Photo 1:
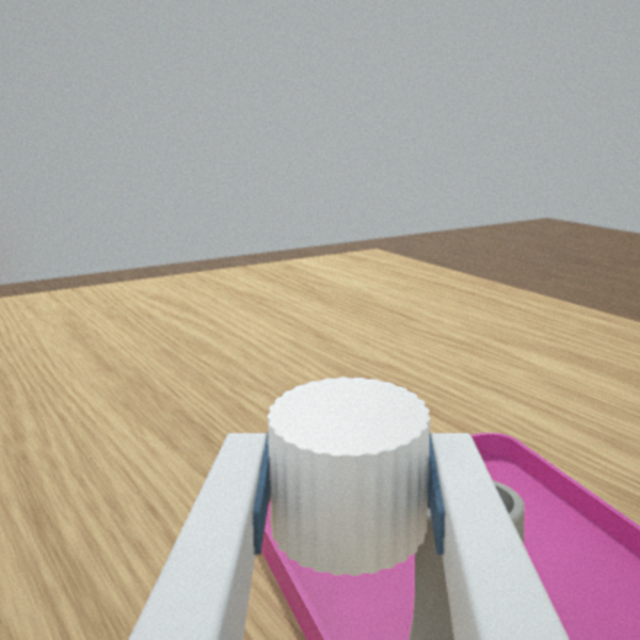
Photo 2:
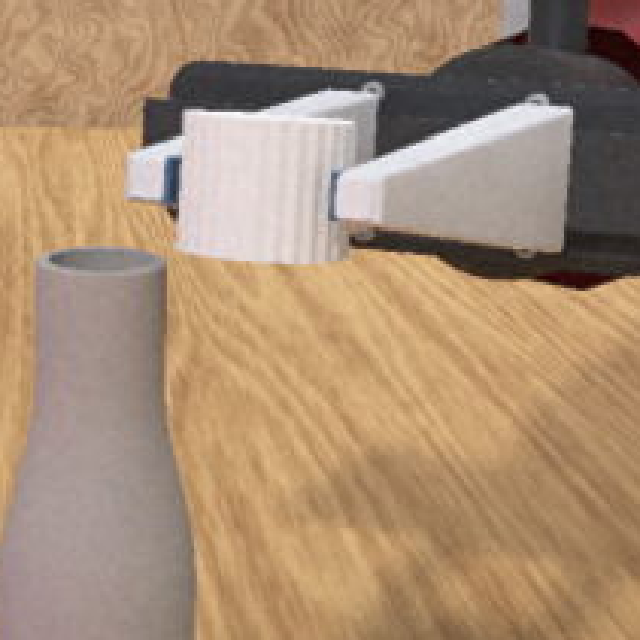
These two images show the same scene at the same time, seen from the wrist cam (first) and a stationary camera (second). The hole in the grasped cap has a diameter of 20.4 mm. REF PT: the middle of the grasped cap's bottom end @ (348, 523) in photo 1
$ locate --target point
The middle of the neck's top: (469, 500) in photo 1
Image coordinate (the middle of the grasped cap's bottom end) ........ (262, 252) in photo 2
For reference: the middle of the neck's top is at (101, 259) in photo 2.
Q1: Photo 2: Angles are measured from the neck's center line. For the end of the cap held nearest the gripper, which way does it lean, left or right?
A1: right

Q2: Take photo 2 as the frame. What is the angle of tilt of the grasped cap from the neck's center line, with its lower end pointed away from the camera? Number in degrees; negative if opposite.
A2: -6

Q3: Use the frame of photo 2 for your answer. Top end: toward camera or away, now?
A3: away

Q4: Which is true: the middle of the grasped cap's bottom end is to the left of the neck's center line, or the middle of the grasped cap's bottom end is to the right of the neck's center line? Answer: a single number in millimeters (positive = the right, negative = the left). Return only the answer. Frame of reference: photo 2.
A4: 24

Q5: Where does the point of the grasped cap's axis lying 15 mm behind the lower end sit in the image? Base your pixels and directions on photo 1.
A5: (348, 443)

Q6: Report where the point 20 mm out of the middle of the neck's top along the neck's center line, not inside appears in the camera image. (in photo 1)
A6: (470, 394)

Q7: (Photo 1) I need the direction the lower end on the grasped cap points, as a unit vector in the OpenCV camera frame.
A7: [0.00, 0.97, 0.26]

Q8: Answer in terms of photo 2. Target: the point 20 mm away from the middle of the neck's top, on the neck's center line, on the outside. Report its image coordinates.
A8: (103, 127)

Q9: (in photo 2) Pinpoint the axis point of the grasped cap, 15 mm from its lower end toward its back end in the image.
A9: (268, 154)

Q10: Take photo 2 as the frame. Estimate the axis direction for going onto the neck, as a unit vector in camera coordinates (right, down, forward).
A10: [-0.04, 0.98, 0.20]

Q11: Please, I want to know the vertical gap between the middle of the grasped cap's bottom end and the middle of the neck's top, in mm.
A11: 2 mm

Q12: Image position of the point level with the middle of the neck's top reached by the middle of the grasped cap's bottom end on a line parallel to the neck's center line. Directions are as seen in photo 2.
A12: (262, 262)

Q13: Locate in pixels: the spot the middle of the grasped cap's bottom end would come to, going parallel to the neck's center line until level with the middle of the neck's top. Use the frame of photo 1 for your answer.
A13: (349, 532)

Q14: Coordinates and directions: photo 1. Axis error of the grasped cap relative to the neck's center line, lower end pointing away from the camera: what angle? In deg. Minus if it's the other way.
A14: 6

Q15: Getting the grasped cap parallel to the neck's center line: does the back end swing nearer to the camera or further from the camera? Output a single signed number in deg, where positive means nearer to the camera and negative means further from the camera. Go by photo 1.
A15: -6
